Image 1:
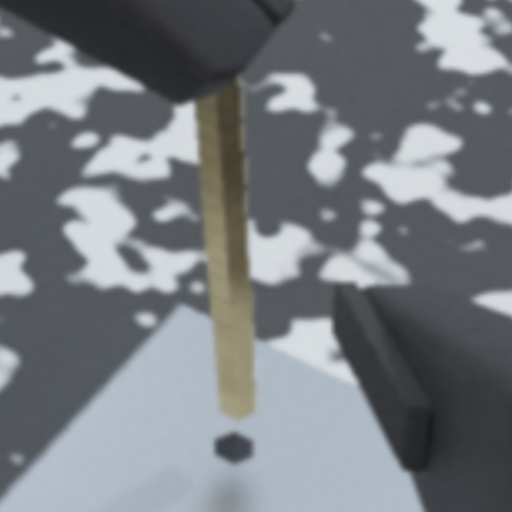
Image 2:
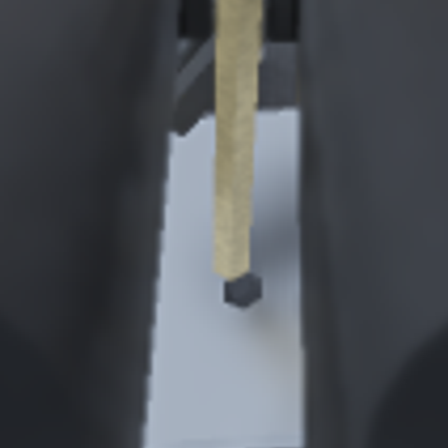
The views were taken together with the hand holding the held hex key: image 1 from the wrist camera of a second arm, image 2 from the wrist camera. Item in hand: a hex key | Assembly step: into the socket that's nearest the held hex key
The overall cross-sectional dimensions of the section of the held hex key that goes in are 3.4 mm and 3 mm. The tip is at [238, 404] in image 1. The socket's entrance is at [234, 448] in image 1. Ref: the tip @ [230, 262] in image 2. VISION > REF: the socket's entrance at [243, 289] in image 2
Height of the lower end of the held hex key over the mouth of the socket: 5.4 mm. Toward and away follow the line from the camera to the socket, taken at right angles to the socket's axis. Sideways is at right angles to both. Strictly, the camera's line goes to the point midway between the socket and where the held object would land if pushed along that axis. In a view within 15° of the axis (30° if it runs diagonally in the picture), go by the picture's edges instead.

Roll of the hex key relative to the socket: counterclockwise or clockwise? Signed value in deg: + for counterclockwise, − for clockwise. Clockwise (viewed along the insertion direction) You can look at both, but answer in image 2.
0
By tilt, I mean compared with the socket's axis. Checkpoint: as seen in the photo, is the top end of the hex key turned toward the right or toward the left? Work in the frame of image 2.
right
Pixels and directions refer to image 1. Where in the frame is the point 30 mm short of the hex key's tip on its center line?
[222, 167]
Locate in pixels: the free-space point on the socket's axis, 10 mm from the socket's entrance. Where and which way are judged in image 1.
[241, 364]
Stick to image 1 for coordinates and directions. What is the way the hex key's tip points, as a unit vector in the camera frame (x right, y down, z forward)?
[0.08, 0.61, 0.79]
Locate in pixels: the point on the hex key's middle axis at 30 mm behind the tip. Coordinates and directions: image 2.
[237, 72]
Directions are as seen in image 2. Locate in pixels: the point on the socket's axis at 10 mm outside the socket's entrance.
[219, 239]
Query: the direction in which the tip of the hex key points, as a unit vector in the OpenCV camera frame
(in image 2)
[-0.09, 0.64, 0.76]
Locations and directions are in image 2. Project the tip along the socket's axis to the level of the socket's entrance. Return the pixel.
[242, 289]
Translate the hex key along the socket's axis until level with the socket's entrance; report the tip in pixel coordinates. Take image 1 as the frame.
[234, 448]
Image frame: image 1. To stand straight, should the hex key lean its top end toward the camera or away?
away
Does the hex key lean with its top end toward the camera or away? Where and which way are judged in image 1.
toward
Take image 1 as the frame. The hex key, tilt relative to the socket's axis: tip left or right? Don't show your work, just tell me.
Right
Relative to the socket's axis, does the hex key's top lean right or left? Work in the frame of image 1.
Left
